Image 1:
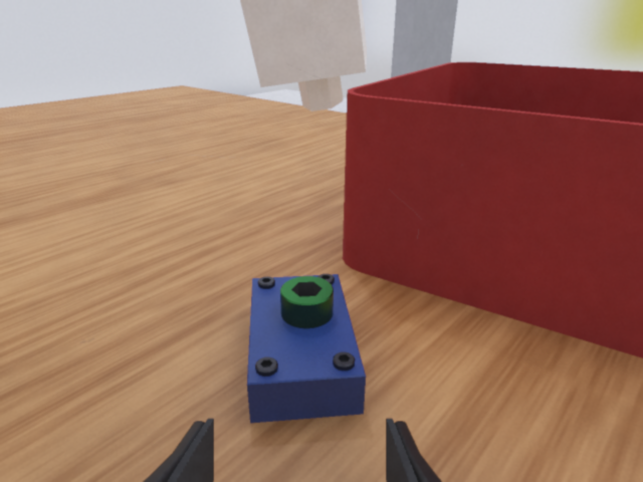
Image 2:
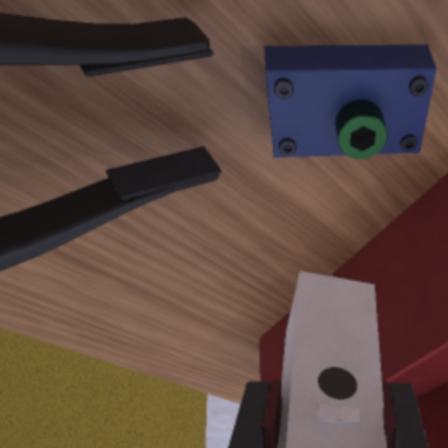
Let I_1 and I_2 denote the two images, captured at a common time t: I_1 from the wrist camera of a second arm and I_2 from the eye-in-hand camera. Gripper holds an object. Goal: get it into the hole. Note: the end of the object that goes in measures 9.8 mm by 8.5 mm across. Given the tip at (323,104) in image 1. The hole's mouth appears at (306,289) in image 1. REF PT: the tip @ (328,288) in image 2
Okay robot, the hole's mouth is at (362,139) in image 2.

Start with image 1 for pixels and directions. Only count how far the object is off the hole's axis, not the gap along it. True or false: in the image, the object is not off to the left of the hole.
True
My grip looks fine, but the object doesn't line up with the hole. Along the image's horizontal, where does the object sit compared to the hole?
To the right of it.
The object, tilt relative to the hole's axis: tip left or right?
right
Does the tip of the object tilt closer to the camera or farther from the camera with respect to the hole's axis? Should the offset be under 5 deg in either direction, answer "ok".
farther
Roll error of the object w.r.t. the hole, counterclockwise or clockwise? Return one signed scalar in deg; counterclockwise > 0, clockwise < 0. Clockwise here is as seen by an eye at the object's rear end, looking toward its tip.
-12
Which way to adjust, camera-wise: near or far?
Far.
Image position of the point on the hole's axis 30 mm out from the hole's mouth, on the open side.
(305,204)
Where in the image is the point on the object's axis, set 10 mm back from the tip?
(315,60)
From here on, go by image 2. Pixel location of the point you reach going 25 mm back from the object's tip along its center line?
(327,353)
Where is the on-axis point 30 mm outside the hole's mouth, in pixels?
(375,198)
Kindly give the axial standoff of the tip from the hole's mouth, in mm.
62.5
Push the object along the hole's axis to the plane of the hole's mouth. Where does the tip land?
(311,148)
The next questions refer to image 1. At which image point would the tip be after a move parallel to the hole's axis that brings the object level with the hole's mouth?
(321,321)
